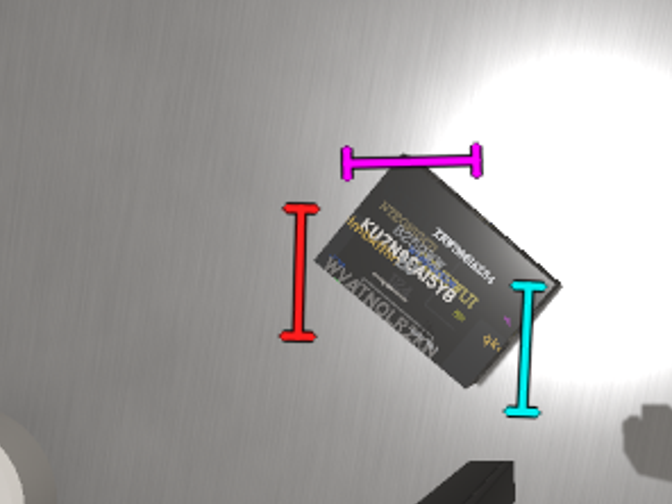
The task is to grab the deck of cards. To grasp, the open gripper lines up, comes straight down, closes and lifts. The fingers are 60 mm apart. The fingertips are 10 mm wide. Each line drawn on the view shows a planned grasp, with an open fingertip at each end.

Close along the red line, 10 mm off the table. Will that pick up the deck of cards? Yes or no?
No
